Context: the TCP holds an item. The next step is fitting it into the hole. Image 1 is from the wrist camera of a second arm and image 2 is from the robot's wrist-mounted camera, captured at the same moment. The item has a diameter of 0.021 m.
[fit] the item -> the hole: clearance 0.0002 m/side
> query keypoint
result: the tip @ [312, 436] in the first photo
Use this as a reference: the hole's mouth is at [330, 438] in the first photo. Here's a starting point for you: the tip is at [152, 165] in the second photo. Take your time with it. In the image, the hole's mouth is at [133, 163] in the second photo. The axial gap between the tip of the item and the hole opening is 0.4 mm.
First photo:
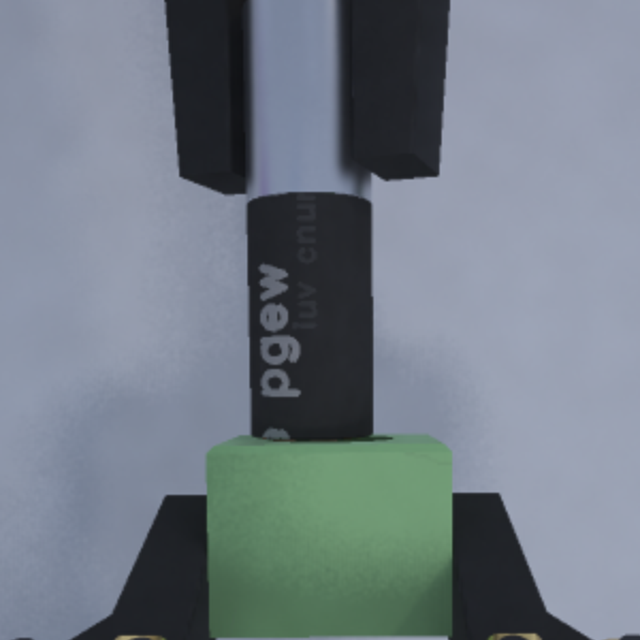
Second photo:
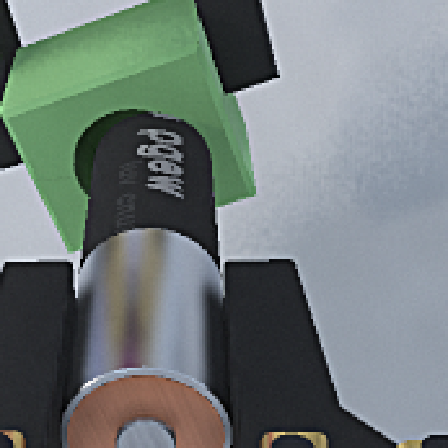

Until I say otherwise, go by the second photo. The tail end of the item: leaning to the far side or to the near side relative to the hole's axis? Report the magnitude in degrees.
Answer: 1° to the near side
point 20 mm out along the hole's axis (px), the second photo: [130, 223]
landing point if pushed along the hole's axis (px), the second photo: [152, 164]
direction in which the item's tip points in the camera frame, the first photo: [0.01, 0.99, 0.10]
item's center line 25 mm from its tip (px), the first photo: [310, 288]
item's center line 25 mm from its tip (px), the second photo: [150, 239]

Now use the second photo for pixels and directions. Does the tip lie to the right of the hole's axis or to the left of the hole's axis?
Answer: right
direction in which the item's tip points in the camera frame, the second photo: [0.05, -0.50, 0.86]

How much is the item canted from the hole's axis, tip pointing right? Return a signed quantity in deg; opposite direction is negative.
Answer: 1
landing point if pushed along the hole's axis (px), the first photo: [312, 438]
